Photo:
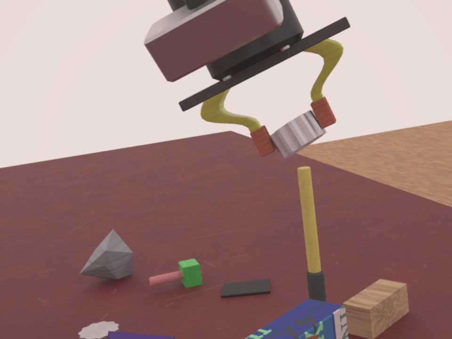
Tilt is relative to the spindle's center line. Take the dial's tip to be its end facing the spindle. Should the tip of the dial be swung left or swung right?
It should be swung left.
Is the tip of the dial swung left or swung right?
It's swung right.
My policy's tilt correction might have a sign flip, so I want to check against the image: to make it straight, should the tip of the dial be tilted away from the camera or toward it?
The tip should be tilted away from the camera.
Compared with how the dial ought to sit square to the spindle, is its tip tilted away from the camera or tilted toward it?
Toward it
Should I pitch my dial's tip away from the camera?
Yes.
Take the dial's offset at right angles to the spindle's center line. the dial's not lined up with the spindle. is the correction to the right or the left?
to the left
